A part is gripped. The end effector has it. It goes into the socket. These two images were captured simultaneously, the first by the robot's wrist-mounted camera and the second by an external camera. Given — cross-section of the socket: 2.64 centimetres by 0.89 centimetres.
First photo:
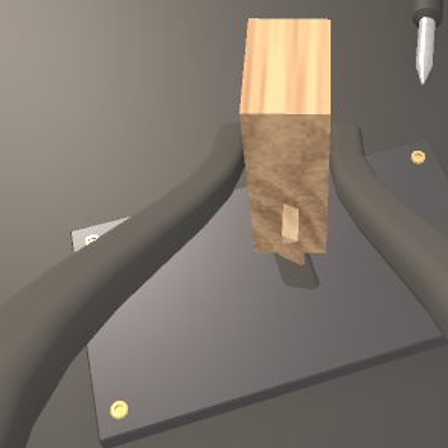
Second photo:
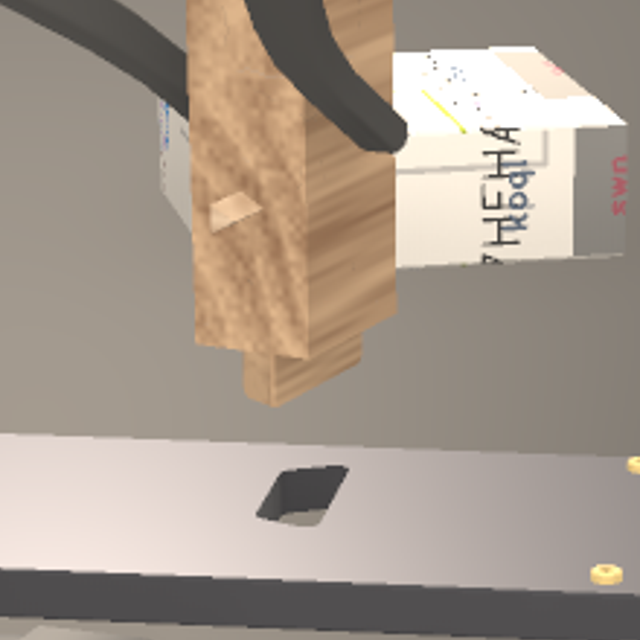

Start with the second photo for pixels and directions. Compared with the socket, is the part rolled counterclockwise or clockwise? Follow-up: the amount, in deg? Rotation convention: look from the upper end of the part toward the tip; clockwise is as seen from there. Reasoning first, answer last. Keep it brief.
Across its tip, its midline runs from (277, 378) to (319, 384)
Matched to the socket, that would run from (275, 380) to (322, 382)
So it's rolled about 18° clockwise
So: clockwise, 18°

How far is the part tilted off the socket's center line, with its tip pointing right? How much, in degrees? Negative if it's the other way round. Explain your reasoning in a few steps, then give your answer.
Tip at (298, 381)
30 mm back along its center line: (293, 150)
If it were straight, that would be at (293, 150)
The difference has a component of 0.0 px right
At about 8.01 px/mm, that's 0.0 / 8.01 = 0.0 mm
Its upper end leans asin(0.0 / 30) = 0° that way
So: 0

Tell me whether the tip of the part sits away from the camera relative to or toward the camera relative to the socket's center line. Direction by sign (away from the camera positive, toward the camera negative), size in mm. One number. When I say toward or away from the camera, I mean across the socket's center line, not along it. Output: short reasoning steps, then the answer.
The second photo: tip at (298, 381), socket at (301, 494)
The first photo: tip at (292, 222), socket at (289, 247)
Let g be the gap along the axis, d the offset away from the second photo's camera, and s the offset to the right in the second photo
s ≈ -0.1 mm
In the second photo it looks 14.4 mm out along the axis: 0.95 g + 0.3 d = 14.4
In the first photo it looks 5.9 mm out along the axis: 0.49 g + 0.79 d + 0.37 s = 5.9
Solving: g = 15.9 mm, d = -2.3 mm
So: -2.3

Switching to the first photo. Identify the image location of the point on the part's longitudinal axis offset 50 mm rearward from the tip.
(288, 87)

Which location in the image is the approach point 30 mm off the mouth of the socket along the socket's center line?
(287, 183)

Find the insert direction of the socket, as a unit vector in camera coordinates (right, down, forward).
[0.00, 0.63, 0.78]

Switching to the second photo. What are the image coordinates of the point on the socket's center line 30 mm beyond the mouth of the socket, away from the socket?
(296, 269)

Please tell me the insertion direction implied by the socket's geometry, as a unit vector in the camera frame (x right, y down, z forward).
[0.00, 0.93, 0.37]

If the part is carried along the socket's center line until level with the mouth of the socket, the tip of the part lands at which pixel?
(300, 500)

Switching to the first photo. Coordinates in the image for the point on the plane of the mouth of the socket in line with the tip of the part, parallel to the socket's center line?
(293, 254)
